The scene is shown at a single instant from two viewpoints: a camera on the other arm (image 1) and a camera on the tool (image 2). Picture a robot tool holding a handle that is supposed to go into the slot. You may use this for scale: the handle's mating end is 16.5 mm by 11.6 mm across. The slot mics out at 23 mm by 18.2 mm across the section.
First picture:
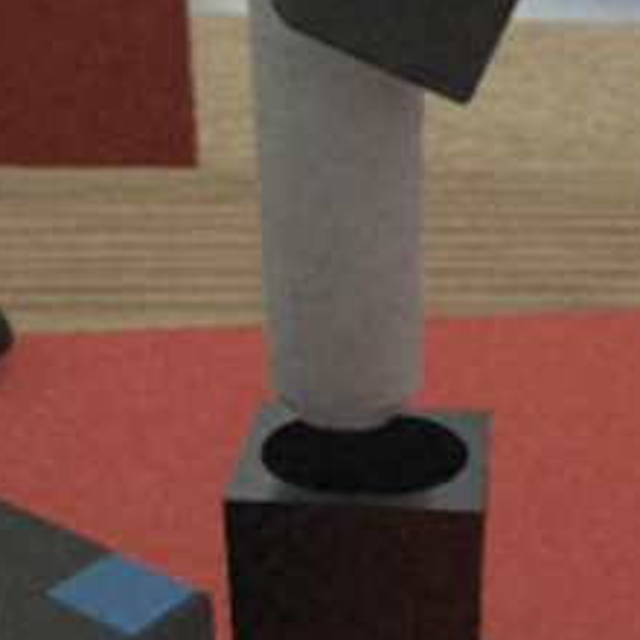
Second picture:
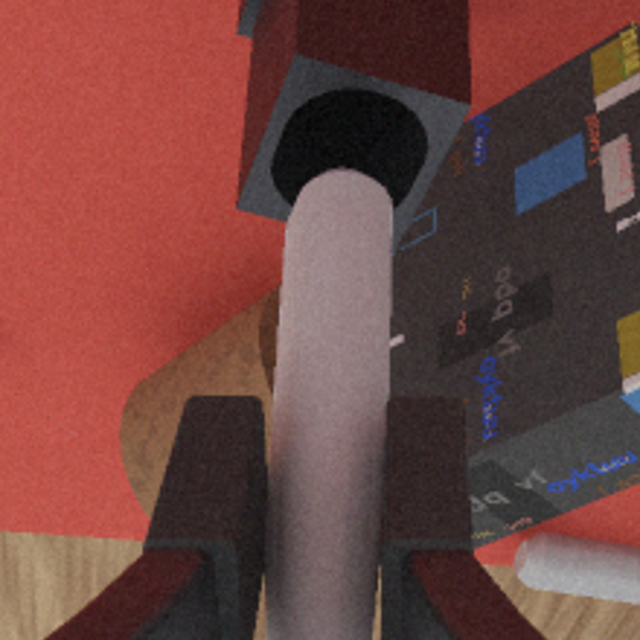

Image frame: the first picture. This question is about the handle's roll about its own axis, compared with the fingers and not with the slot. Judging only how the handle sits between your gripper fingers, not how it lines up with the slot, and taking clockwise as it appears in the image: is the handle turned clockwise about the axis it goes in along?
Yes

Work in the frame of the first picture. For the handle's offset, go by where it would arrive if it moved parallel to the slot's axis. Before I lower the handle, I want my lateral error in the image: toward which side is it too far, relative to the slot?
The left.

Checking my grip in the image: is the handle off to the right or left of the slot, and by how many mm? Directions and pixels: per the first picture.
Left, 2.1 mm

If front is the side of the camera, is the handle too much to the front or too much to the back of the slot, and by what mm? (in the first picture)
Too much to the back, 0.7 mm.
